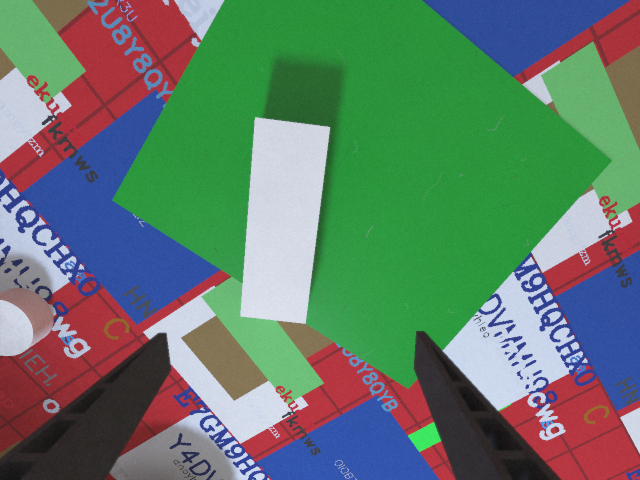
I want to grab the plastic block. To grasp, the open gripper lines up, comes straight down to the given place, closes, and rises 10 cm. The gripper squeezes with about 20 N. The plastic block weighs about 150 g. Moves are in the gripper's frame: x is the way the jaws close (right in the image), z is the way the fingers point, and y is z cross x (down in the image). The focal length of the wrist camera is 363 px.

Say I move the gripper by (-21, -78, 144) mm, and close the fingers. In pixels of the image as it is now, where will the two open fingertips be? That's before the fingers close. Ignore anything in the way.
(212, 125) and (335, 124)

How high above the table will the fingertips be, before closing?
8 mm

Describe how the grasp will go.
It's held firmly, and lifts cleanly.
